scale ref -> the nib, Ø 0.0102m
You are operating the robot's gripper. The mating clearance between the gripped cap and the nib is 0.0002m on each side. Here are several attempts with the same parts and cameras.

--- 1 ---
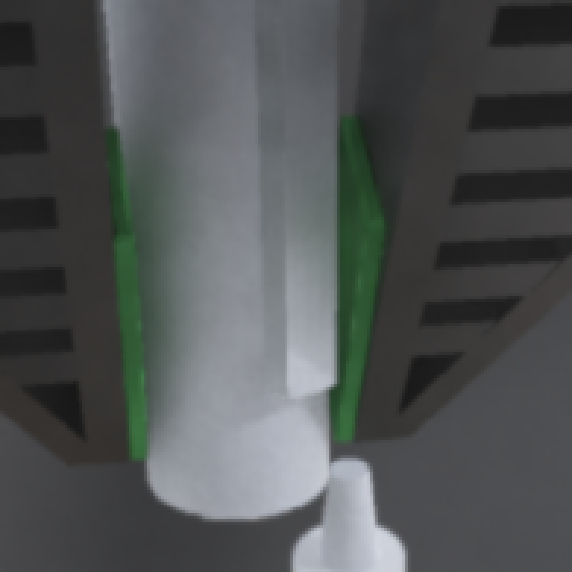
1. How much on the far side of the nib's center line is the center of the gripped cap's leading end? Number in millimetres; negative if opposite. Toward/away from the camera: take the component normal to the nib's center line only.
-1.5
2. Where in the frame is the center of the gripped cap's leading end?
(239, 475)

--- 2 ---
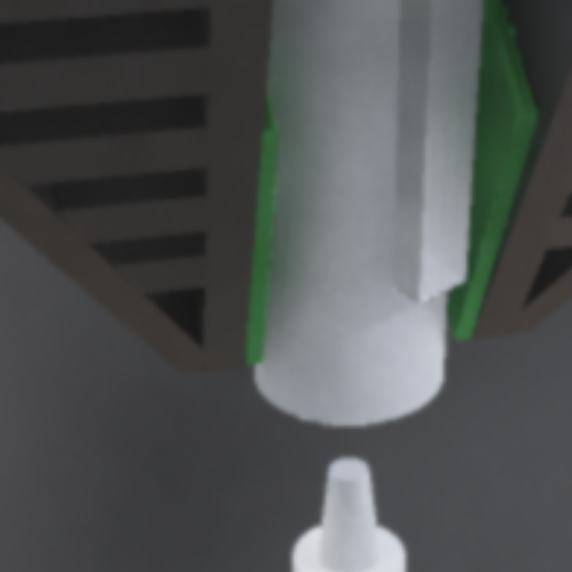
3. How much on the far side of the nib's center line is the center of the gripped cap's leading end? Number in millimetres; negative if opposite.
0.0
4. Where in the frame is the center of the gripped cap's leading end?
(349, 375)

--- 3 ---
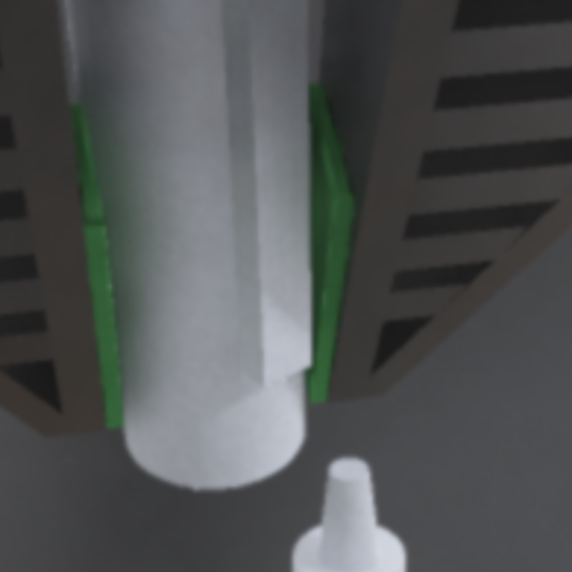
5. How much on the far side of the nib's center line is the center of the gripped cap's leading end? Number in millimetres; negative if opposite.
+2.4
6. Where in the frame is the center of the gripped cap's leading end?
(215, 432)

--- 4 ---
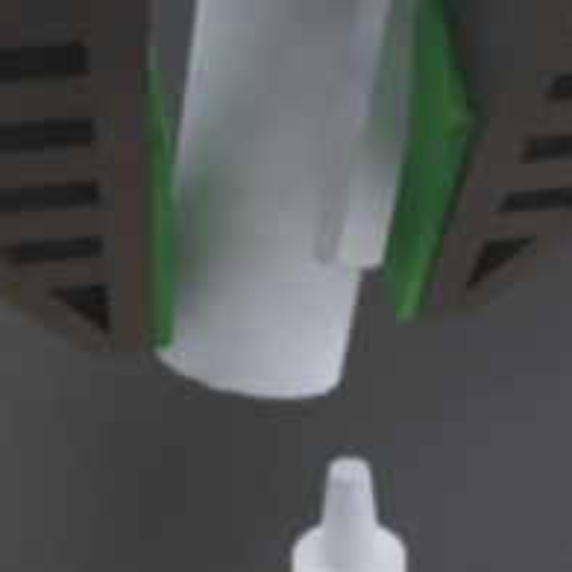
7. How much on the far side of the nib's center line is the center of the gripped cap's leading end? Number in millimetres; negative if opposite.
+0.7
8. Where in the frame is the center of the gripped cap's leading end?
(246, 361)

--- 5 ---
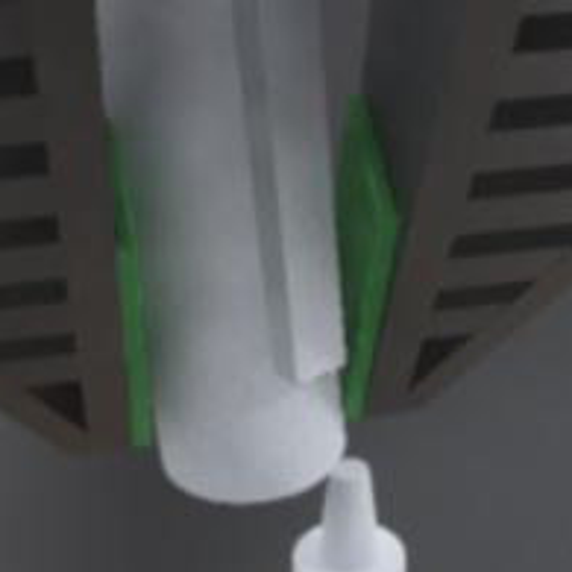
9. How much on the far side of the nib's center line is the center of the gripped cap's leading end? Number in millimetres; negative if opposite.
-1.3
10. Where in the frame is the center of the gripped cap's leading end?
(254, 450)

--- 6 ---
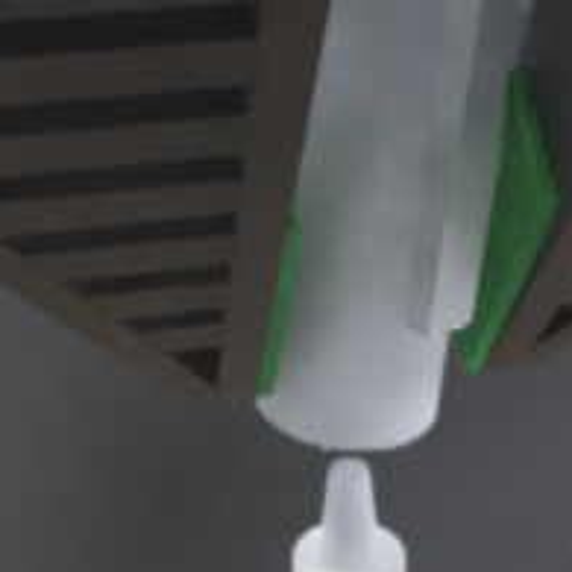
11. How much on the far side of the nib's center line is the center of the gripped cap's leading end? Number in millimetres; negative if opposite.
+1.5
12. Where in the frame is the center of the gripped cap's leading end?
(344, 403)

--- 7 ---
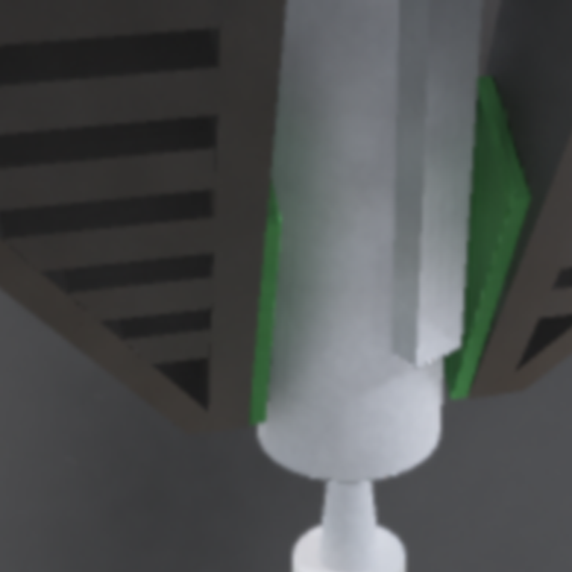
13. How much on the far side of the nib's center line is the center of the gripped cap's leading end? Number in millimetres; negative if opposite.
+0.1
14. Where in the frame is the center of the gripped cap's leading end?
(348, 432)

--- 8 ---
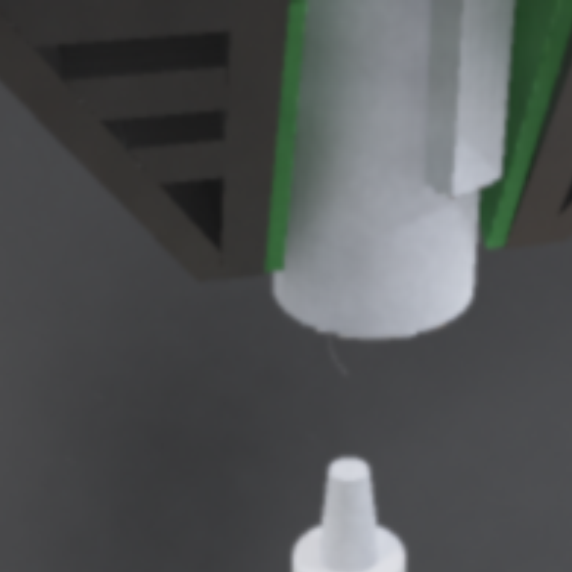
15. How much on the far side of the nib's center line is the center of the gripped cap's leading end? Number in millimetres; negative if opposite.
-0.7
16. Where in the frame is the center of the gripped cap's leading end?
(373, 290)
